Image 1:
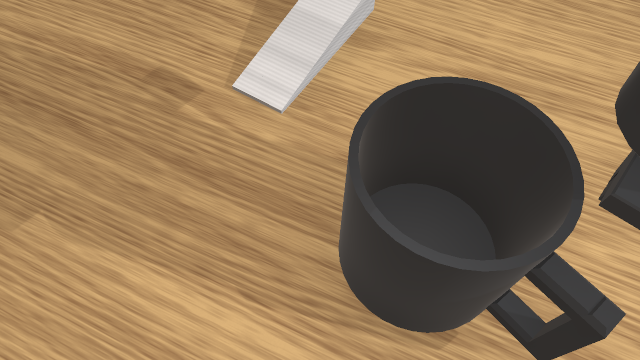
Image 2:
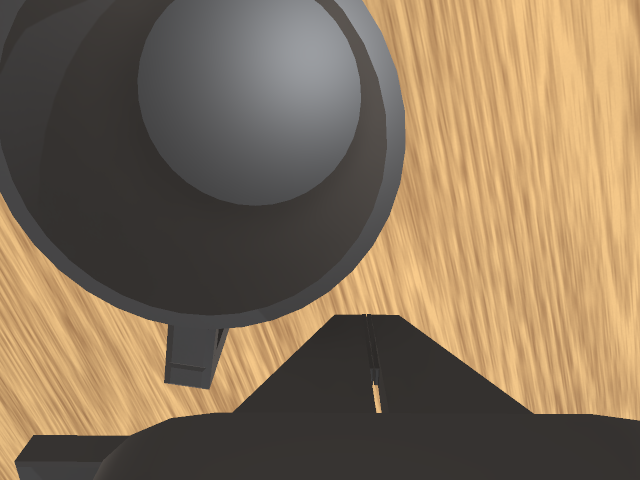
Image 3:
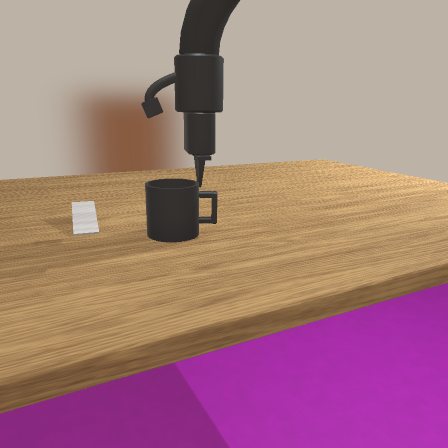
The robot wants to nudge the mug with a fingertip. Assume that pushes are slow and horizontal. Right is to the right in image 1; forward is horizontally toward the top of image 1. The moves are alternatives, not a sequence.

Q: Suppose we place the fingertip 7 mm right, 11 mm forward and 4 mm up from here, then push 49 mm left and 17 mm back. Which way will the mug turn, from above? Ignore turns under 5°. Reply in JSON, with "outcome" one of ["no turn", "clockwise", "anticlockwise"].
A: {"outcome": "clockwise"}

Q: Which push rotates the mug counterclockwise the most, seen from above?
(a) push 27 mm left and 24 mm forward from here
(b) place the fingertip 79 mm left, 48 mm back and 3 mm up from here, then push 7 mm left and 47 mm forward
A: (a)

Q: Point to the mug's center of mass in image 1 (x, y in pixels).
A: [443, 229]

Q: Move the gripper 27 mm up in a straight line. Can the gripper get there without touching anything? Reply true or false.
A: true

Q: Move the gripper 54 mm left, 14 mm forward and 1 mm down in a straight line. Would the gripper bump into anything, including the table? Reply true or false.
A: true
